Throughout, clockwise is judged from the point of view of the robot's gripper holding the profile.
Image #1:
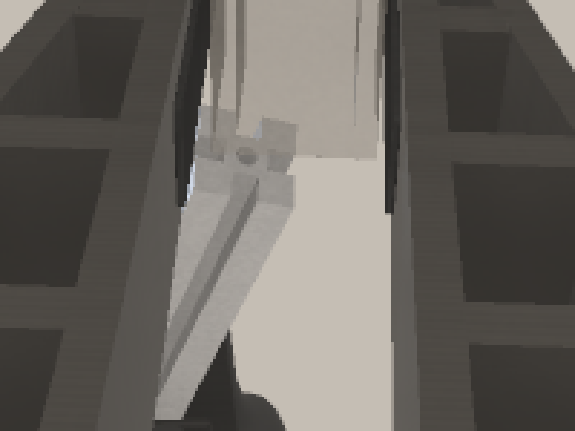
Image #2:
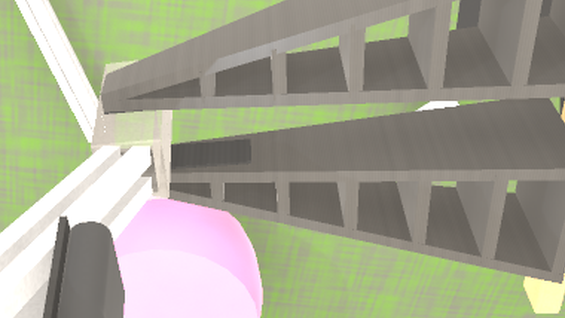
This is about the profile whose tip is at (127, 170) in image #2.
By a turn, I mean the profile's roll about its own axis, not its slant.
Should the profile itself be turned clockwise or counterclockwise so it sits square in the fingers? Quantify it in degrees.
Counterclockwise, 4.2°
